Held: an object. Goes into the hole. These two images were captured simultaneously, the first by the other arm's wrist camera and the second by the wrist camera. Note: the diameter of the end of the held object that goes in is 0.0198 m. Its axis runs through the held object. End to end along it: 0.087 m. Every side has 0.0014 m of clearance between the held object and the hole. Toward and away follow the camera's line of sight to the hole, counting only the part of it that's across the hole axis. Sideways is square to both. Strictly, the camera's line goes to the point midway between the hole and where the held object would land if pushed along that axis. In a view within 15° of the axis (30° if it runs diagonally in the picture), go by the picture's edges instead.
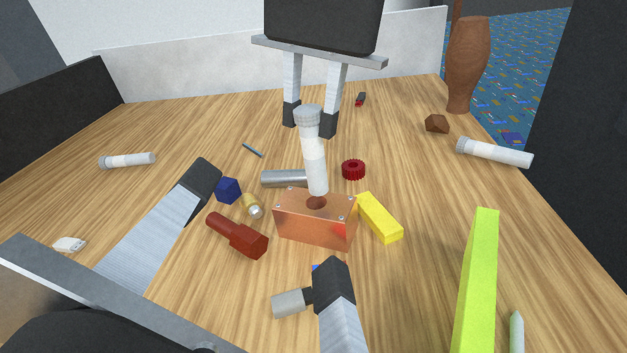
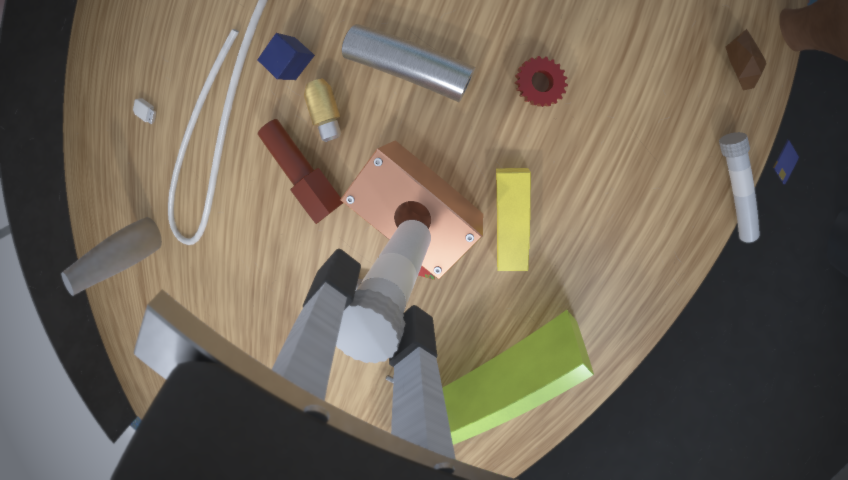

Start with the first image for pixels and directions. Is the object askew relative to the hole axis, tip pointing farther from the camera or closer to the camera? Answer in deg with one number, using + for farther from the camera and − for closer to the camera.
0.0

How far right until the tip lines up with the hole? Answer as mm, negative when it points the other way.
-4.7

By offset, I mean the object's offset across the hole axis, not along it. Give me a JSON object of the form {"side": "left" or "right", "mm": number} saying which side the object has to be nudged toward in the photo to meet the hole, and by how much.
{"side": "left", "mm": 4.7}

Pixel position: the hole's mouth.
(316, 202)

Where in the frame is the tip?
(319, 190)

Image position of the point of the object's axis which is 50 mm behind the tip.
(312, 147)

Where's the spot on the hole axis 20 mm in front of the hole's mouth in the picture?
(313, 187)

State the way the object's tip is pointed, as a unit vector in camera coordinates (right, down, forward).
[0.12, 0.81, 0.58]

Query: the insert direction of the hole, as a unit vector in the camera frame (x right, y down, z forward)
[0.12, 0.81, 0.58]

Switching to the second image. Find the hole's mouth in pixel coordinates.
(412, 219)

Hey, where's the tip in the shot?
(413, 236)

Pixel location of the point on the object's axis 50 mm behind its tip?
(390, 281)

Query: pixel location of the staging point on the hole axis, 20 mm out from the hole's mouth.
(405, 231)

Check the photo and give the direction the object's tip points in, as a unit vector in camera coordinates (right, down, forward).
[0.17, -0.39, 0.91]

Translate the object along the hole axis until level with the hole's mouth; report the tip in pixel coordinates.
(419, 225)

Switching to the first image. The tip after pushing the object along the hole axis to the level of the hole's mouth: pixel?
(320, 203)
